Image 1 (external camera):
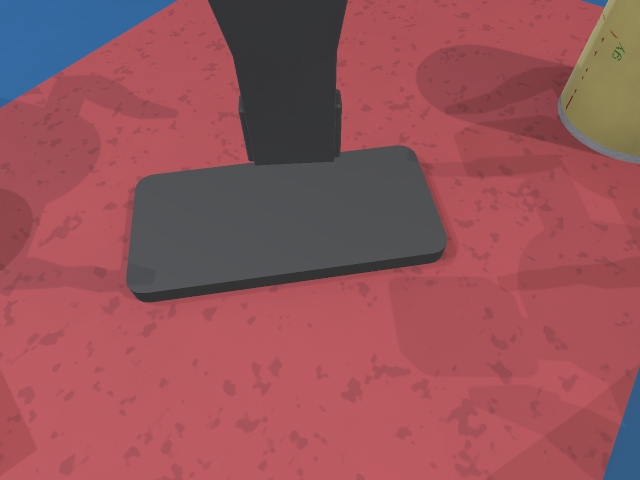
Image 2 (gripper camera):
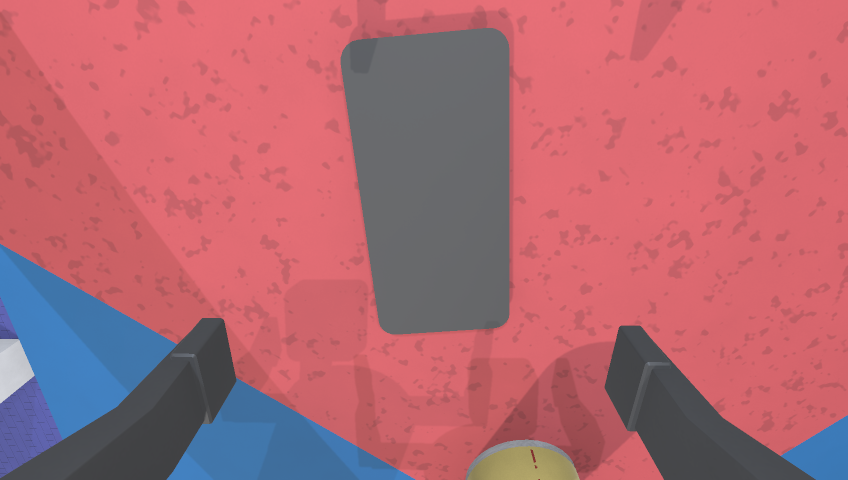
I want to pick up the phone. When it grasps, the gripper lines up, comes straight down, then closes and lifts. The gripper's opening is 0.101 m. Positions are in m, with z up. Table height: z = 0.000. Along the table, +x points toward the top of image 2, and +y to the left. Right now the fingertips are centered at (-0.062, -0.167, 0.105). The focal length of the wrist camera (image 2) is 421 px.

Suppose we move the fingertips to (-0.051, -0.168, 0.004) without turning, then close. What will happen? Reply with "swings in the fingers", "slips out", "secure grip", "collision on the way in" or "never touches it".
secure grip

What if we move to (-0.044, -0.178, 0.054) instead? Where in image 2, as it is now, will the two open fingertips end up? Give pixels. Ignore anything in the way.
(313, 219) and (592, 224)

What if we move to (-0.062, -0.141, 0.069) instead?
(200, 283) and (493, 289)
